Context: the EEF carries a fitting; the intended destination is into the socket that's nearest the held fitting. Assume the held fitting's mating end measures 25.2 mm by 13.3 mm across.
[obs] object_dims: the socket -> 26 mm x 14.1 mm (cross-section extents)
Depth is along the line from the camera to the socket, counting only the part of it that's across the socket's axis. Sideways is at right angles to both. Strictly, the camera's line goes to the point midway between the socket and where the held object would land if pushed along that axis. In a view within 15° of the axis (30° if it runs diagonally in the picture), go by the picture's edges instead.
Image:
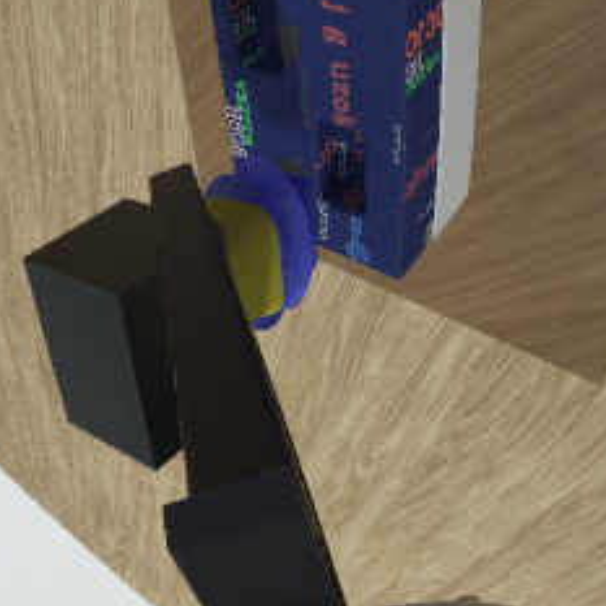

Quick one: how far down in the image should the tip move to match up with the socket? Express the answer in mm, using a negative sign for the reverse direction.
0.0
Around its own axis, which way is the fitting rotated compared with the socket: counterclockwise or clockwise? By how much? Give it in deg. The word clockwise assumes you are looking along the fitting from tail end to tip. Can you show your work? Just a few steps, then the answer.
Across its tip, its midline runs from (288, 173) to (297, 260)
Matched to the socket, that would run from (295, 176) to (290, 258)
So it's rolled about 10° counterclockwise
Answer: 10° counterclockwise
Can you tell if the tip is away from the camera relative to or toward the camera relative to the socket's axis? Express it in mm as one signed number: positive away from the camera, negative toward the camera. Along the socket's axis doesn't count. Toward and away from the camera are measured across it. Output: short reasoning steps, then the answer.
Tip at (293, 218), socket at (339, 169)
Gap along the axis ≈ 17.2 mm
Pushed straight in, it lands at (330, 179)
Its miss has a component of 13.4 px away from the camera
Scale that way ≈ 2.55 px/mm
Offset = 13.4 / 2.55 = 5.3 mm
Answer: 5.3
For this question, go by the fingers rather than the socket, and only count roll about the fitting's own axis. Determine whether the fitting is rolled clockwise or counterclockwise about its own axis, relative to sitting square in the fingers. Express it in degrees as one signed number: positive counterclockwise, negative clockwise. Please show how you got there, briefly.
Across its tip, its midline runs from (288, 173) to (297, 260)
Square in the fingers, that would run from (285, 173) to (300, 261)
So it's rolled about 5° clockwise
Answer: -5
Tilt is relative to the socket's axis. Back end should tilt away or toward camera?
away
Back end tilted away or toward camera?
toward
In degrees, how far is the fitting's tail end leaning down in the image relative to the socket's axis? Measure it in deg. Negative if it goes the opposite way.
-6
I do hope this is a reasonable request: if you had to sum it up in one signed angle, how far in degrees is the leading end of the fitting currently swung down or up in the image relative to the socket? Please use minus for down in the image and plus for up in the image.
-6°
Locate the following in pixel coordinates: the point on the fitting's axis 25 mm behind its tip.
(229, 266)
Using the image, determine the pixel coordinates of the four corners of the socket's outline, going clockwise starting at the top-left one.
(313, 119), (363, 136), (363, 217), (318, 199)
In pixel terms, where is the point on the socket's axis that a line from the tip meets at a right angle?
(302, 209)
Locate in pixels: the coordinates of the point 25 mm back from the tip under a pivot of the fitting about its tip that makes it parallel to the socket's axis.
(230, 281)
